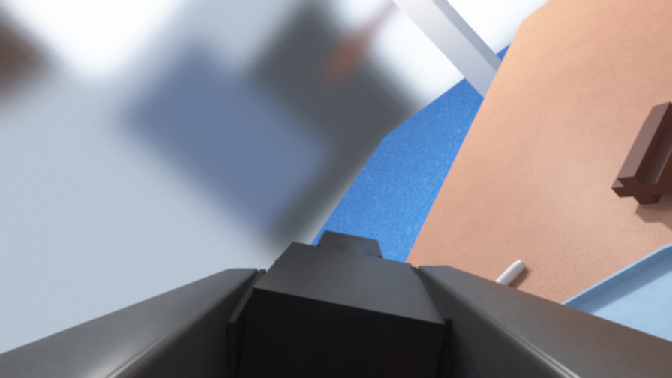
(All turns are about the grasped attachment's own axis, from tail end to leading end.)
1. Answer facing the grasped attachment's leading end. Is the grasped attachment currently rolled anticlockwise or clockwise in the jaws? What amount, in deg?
Anticlockwise, 11°
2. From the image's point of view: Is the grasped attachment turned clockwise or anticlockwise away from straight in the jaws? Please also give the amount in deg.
Clockwise, 11°
